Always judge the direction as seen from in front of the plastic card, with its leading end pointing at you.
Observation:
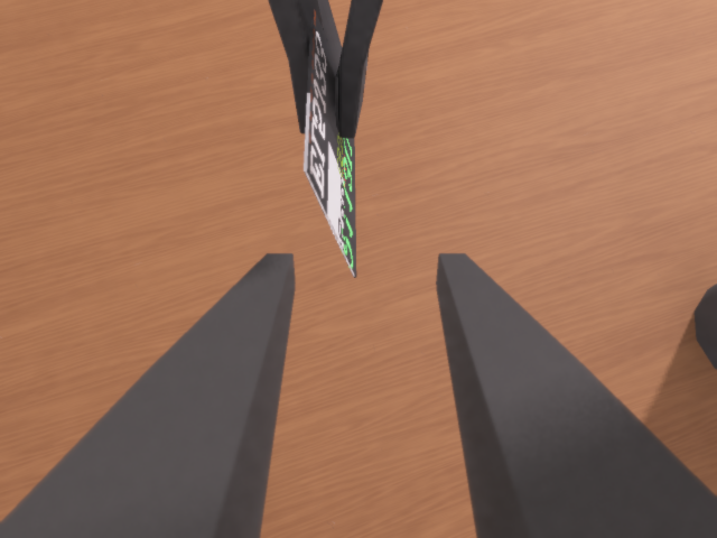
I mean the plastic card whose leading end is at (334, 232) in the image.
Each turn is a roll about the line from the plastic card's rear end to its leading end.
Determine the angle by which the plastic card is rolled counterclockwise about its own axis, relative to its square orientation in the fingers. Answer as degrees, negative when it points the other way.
+12
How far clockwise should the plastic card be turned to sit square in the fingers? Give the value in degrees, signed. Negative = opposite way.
+12
